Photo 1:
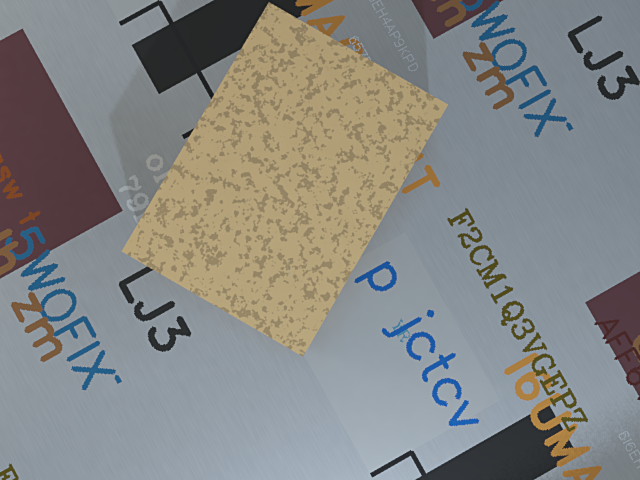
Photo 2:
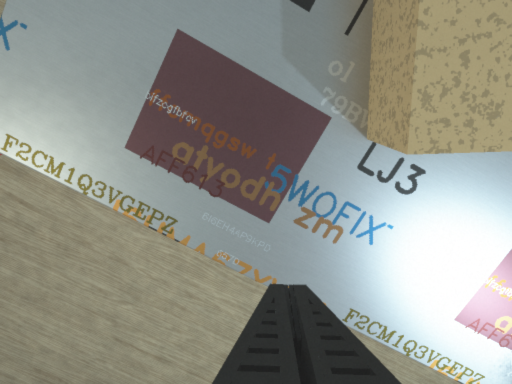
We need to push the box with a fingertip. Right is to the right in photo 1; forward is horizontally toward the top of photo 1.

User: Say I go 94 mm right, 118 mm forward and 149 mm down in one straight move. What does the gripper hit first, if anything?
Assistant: Nothing
